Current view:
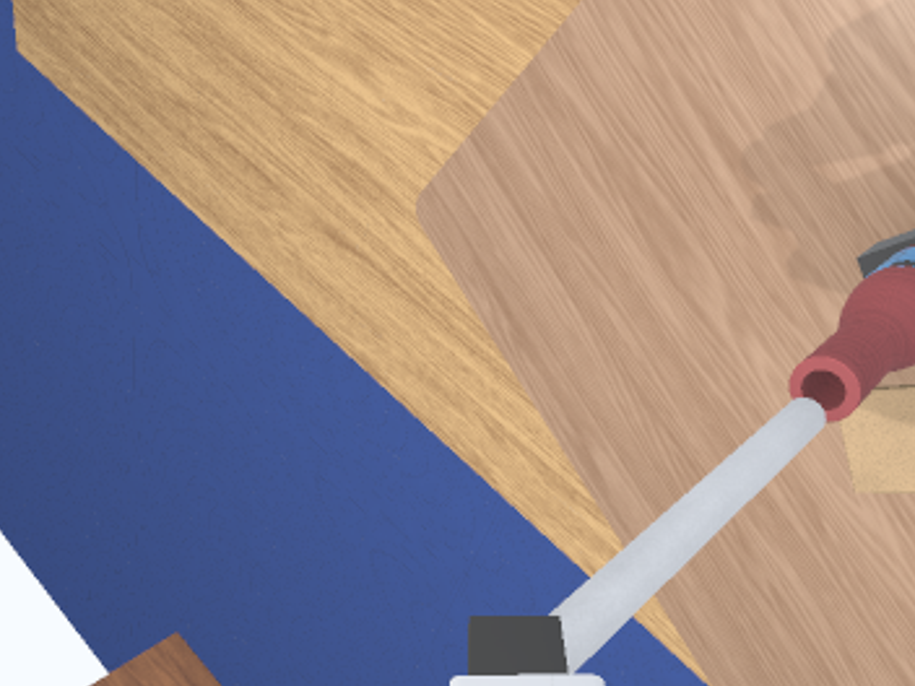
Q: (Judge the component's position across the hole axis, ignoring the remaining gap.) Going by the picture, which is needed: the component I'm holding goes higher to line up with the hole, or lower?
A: higher
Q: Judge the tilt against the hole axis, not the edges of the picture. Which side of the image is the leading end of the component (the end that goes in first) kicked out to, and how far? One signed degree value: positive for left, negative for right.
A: -3°
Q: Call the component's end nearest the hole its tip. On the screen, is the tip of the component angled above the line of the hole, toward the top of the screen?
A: Yes
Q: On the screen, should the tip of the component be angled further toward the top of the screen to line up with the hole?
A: No
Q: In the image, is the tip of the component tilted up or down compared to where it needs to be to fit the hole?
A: up
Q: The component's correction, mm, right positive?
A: 2.4 mm
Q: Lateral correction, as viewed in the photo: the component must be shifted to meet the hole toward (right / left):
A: Right
